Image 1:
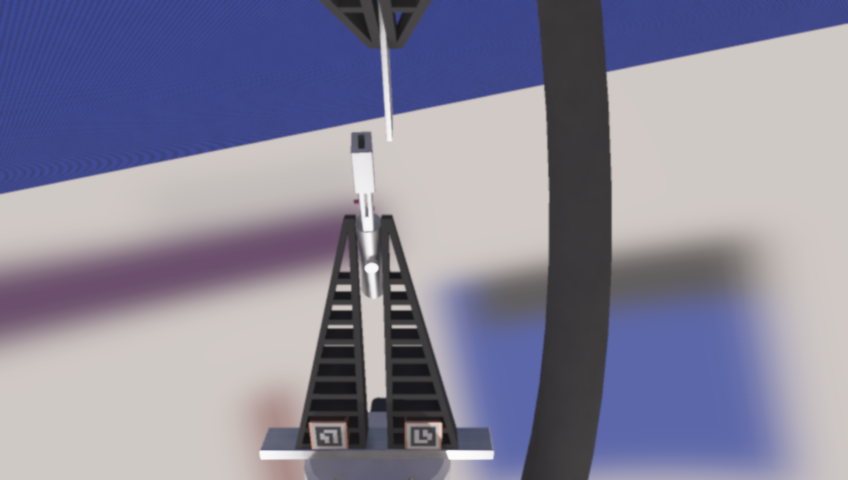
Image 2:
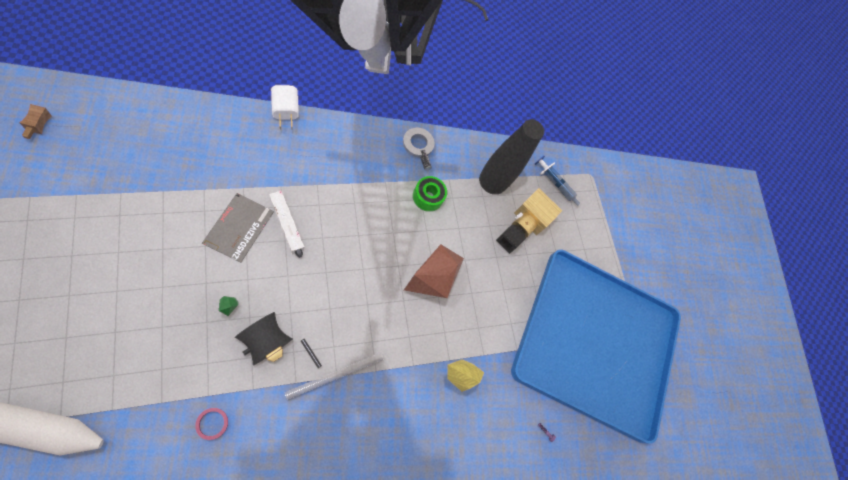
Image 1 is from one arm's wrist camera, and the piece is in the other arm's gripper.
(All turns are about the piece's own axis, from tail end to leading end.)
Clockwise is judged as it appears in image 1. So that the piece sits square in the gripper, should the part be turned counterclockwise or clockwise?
Clockwise
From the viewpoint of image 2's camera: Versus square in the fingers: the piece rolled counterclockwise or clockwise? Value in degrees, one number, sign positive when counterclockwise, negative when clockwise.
-6.1
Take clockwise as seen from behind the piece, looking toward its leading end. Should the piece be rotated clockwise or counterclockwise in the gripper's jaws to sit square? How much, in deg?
6.1 degrees counterclockwise
